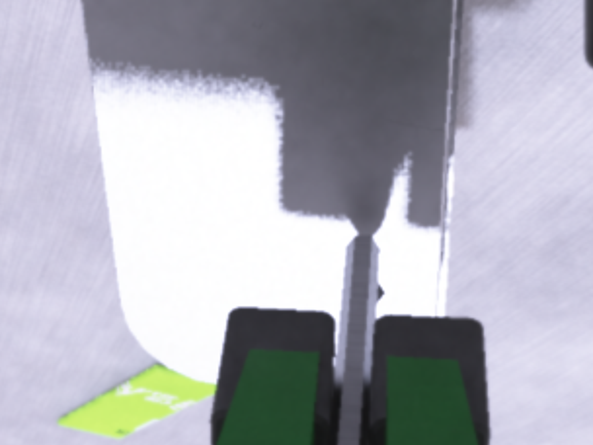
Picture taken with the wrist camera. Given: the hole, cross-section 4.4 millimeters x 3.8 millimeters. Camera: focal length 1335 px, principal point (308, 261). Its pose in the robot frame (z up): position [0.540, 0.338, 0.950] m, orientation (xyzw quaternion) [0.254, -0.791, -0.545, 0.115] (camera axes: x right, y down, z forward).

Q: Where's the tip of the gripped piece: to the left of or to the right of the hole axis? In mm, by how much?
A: 1 mm left
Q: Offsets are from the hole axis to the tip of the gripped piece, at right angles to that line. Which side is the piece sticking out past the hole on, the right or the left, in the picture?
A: left
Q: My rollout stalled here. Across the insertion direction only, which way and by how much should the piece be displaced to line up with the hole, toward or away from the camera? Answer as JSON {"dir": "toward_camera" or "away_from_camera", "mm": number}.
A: {"dir": "away_from_camera", "mm": 8}
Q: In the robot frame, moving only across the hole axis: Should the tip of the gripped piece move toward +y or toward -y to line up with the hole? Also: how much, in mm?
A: 6 mm +y
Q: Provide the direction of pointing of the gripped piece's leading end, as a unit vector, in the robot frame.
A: [-0.26, 0.43, -0.87]
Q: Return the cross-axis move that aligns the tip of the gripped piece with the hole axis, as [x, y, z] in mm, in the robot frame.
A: [-4.6, 5.7, 4.1]
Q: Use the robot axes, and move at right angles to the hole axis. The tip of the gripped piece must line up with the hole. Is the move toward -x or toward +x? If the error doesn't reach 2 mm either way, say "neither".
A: -x
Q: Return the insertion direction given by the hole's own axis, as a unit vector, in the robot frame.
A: [-0.29, 0.40, -0.87]
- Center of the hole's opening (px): (366, 291)
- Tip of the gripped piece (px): (362, 245)
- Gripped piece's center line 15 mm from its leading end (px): (356, 335)
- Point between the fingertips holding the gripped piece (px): (351, 384)
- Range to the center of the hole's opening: 15.3 cm
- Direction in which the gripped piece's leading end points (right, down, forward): [0.08, -0.61, 0.79]
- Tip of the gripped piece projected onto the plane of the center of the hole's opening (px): (364, 232)
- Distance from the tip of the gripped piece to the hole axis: 8 mm
